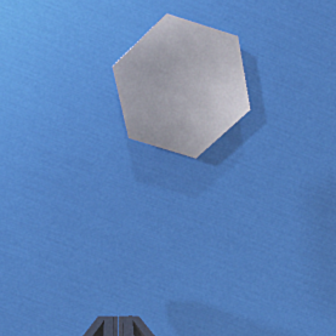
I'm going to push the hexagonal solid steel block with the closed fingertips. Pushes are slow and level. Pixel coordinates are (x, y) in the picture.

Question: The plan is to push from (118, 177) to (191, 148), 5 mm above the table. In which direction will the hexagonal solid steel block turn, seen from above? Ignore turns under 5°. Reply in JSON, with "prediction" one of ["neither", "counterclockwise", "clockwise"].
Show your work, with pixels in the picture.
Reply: In the picture, it goes mostly right.
The center of mass is at (178, 86).
The push's line passes below the center of mass.
Pushing right, below the center of mass, turns it counterclockwise.
Answer: {"prediction": "counterclockwise"}
